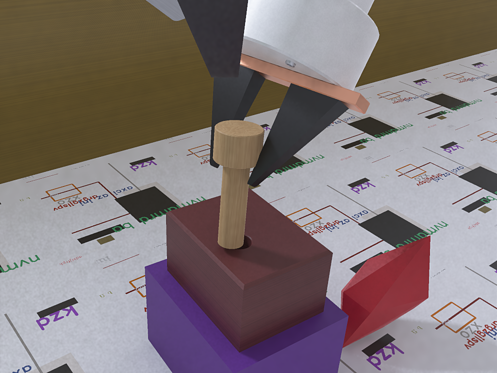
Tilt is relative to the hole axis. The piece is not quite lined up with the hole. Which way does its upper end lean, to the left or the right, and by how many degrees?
To the right, 2°
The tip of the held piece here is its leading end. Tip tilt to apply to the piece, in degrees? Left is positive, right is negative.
-2°
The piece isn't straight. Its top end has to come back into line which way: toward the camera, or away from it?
toward
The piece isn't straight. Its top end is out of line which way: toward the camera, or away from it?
away
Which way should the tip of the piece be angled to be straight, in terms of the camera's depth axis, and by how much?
Away from the camera, 6°
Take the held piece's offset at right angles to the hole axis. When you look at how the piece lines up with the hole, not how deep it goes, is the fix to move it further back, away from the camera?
Yes
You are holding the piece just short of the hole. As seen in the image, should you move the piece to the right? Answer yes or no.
Yes
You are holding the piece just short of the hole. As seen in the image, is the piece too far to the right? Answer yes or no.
No
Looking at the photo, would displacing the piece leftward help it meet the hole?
No
